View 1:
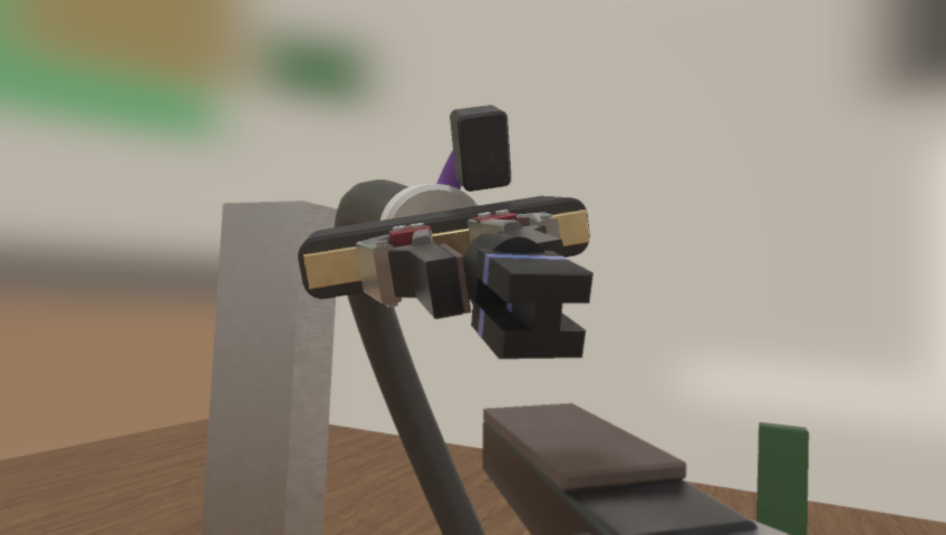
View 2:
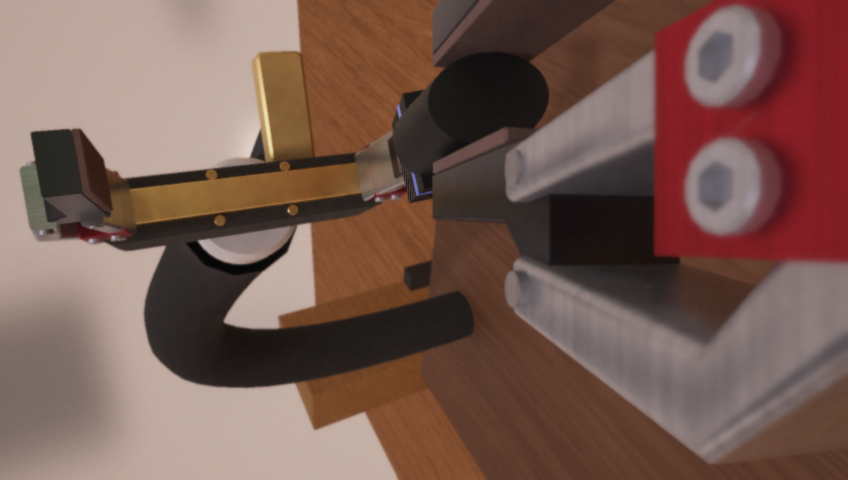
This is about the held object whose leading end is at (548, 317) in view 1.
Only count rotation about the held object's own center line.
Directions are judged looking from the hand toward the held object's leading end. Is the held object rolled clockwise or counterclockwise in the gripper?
Counterclockwise

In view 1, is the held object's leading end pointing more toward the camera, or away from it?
Toward

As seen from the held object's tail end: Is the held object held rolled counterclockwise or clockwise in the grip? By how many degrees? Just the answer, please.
Counterclockwise, 12°
